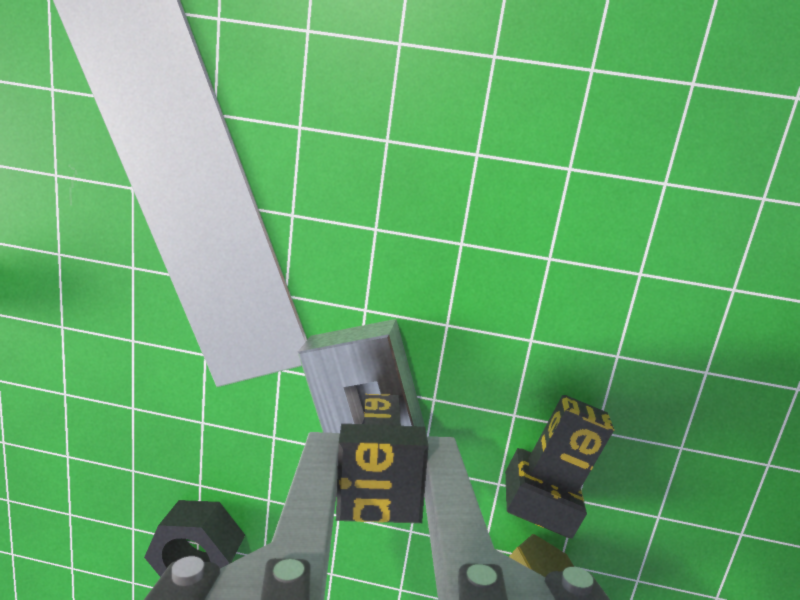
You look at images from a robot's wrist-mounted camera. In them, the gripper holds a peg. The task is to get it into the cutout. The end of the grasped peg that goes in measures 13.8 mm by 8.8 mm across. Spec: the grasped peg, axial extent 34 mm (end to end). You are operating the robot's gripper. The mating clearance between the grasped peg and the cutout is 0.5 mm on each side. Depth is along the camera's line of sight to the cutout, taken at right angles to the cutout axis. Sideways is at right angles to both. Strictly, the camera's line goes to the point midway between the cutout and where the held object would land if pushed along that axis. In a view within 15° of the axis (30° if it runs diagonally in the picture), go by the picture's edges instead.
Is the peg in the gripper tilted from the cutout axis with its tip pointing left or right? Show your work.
Tip at (380, 416)
30 mm back along its center line: (381, 476)
If it were straight, that would be at (357, 480)
The difference has a component of 20.9 px right
At about 4.46 px/mm, that's 20.9 / 4.46 = 4.7 mm
Its rear end leans asin(4.7 / 30) = 9° that way, so its tip points left
Answer: Left
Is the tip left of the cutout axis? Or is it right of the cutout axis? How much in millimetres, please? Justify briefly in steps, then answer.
Tip at (380, 416), cutout at (367, 408)
Gap along the axis ≈ 4.2 mm
Pushed straight in, it lands at (383, 409)
Its miss has a component of 15.7 px right
Scale that way ≈ 3.58 px/mm
Offset = 15.7 / 3.58 = 4.4 mm
Answer: Right, 4.4 mm
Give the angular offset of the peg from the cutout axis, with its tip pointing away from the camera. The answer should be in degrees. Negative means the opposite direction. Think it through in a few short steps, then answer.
Tip at (380, 416)
30 mm back along its center line: (381, 476)
If it were straight, that would be at (357, 480)
The difference has a component of 11.3 px closer to the camera
At about 3.78 px/mm, that's 11.3 / 3.78 = 3.0 mm
Its rear end leans asin(3.0 / 30) = 6° that way, so its tip points farther from the camera
Answer: 6
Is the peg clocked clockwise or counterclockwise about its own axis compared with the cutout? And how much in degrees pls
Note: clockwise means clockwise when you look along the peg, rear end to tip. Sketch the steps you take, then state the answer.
Across its tip, its midline runs from (367, 416) to (394, 417)
Matched to the cutout, that would run from (367, 419) to (393, 413)
So it's rolled about 18° clockwise
Answer: Clockwise, 18°
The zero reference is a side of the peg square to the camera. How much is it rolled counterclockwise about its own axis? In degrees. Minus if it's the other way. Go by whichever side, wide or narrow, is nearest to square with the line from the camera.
-4
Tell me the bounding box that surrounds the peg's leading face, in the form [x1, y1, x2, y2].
[366, 395, 395, 437]
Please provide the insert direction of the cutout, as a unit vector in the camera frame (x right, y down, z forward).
[0.15, -0.29, 0.94]
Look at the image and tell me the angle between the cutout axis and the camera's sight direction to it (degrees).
30°
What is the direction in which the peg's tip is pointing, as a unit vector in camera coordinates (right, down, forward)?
[-0.04, -0.26, 0.97]
